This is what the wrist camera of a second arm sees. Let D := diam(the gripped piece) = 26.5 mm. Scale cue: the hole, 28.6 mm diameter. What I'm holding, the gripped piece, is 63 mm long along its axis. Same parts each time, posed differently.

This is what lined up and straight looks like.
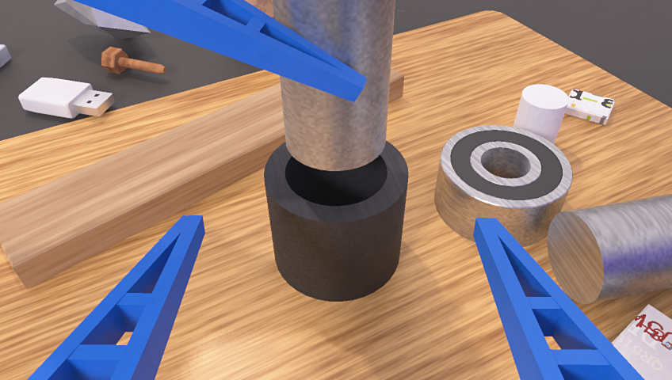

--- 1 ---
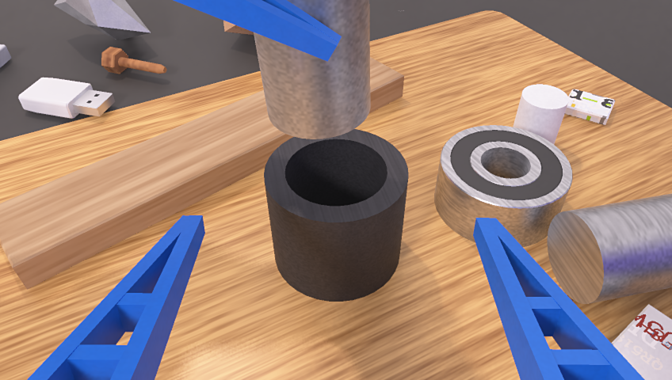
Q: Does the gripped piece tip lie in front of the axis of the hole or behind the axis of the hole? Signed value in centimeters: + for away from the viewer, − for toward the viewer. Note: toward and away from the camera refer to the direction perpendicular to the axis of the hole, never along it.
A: 0.26
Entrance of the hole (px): (336, 170)
